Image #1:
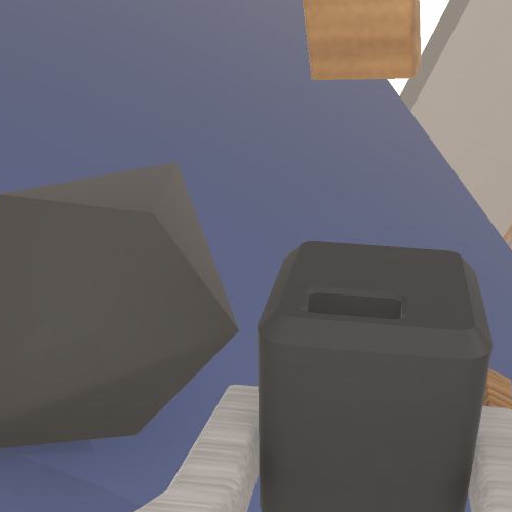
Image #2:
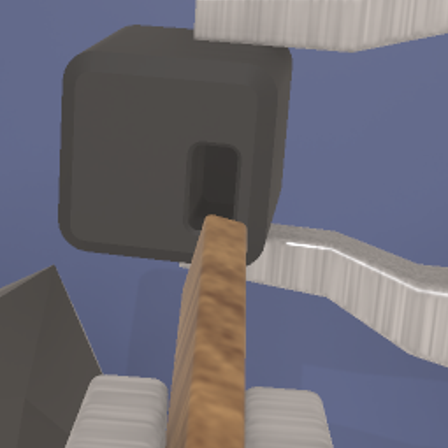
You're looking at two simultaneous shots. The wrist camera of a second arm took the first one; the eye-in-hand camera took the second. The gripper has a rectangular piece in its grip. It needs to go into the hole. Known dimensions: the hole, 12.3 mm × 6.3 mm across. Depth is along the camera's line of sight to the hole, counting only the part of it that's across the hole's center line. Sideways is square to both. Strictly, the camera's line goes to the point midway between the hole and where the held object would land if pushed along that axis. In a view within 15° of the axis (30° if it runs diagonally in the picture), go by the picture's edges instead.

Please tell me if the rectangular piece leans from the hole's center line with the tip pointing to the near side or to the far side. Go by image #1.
Far side
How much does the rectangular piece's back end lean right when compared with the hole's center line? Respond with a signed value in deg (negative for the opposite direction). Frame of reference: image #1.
-8
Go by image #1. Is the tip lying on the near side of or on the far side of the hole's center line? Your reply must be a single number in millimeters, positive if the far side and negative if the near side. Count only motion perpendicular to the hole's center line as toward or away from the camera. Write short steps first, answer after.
Image #1: tip at [366, 72], hole at [354, 302]
Image #2: tip at [214, 260], hole at [211, 190]
Let g be the gap along the axis, d the offset away from image #1's camera, and s the offset to the right in image #1
s ≈ -0.2 mm
In image #1 it looks 23.7 mm out along the axis: 0.89 g + 0.45 d = 23.7
In image #2 it looks 3.9 mm across the axis (right is positive): -0.91 d - 0.41 s = 3.9
Solving: g = 28.8 mm, d = -4.2 mm
So: -4.2
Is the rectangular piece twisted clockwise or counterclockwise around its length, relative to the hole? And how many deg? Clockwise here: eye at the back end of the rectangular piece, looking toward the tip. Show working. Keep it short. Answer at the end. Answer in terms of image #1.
Across its tip, its midline runs from [317, 73] to [417, 71]
Matched to the hole, that would run from [314, 76] to [419, 68]
So it's rolled about 13° clockwise
So: 13 degrees clockwise
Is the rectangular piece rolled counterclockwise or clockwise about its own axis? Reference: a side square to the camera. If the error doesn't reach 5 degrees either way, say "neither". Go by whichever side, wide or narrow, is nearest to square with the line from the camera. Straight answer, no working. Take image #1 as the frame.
Clockwise
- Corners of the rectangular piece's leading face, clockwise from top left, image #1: [309, 80], [324, 67], [422, 65], [412, 78]
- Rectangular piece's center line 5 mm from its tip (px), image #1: [362, 21]
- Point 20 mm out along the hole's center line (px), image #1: [363, 146]
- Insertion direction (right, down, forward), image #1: [-0.04, 0.89, 0.45]
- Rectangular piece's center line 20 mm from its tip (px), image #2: [208, 352]
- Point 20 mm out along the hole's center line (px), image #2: [189, 233]
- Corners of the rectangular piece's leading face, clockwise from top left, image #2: [206, 213], [248, 224], [221, 306], [181, 294]
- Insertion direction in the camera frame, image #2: [0.21, -0.27, 0.94]
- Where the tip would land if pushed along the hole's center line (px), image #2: [241, 193]
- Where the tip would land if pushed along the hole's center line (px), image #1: [351, 317]
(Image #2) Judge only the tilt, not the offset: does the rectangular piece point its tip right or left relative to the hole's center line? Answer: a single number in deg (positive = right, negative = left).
-9
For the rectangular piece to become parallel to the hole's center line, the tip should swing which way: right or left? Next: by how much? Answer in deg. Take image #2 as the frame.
9 degrees right
